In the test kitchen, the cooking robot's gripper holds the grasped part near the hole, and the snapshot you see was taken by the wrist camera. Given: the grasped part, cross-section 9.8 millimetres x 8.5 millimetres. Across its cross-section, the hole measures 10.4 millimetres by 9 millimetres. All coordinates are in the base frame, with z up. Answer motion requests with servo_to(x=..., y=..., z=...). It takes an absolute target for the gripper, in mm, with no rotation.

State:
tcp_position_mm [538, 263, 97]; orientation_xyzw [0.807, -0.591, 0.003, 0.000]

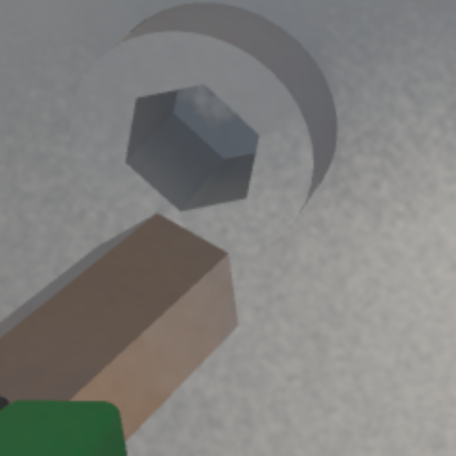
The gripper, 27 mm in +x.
servo_to(x=565, y=263, z=97)
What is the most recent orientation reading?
[0.807, -0.591, 0.003, 0.000]
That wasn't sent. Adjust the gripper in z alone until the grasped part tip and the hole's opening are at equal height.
servo_to(x=538, y=263, z=75)
